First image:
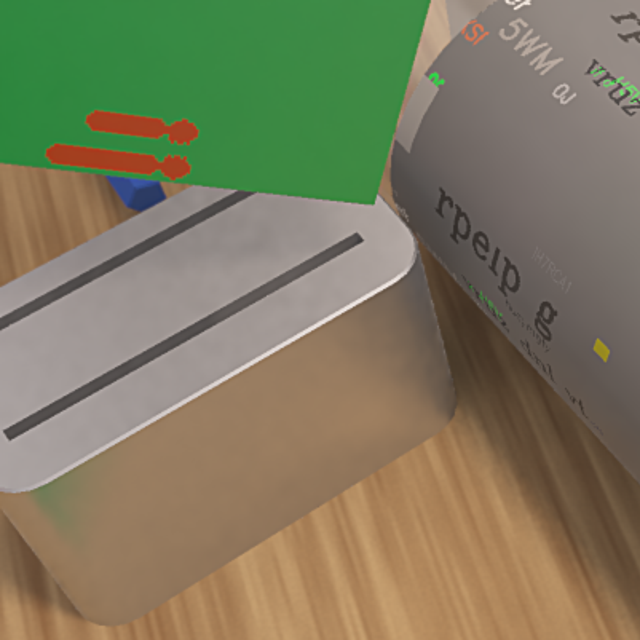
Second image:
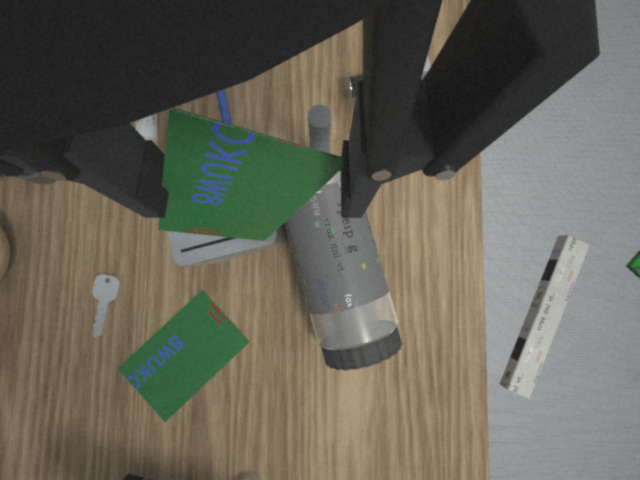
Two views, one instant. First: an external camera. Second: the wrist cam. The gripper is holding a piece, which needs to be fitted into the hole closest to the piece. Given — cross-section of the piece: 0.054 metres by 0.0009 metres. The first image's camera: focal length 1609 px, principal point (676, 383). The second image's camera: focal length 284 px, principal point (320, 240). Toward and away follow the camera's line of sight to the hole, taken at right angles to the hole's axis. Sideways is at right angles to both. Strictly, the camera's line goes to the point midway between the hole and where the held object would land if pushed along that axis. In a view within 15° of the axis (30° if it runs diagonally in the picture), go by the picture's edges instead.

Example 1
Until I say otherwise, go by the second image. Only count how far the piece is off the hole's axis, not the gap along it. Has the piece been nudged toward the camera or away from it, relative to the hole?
Toward it
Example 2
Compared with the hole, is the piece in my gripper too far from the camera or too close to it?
It's too close to the camera.
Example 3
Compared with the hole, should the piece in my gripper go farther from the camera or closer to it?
It should go farther from the camera.
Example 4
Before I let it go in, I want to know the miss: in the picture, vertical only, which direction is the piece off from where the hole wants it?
Up
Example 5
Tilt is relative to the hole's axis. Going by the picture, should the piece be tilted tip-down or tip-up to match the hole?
tip-up
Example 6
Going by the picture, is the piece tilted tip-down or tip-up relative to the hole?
tip-down
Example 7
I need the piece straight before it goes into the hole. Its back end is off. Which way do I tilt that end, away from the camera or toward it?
Away from the camera.
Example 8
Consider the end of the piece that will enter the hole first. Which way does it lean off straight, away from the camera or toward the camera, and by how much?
Away from the camera, 28°
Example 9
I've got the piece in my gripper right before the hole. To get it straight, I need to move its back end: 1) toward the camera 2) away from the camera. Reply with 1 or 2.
2
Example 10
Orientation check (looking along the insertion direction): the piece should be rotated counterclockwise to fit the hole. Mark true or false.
True
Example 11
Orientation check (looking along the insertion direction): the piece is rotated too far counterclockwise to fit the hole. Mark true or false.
False
